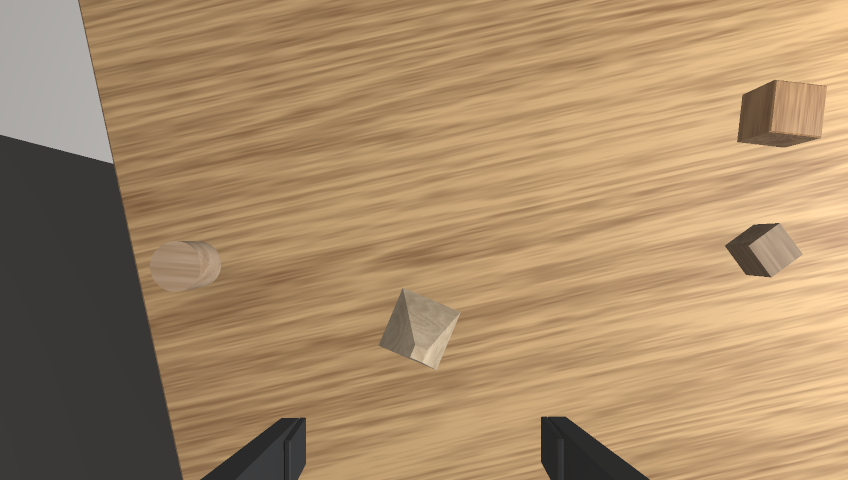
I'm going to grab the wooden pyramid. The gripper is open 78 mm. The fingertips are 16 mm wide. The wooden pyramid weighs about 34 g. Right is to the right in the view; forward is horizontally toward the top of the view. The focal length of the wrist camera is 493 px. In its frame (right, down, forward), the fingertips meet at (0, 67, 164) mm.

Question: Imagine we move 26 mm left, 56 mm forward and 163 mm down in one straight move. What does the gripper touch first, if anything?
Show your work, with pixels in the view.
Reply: Path of the gripper's tip: (423, 439) to (383, 258)
Height above the table: 176 mm to 13 mm
Nothing is in the way.
Answer: Nothing
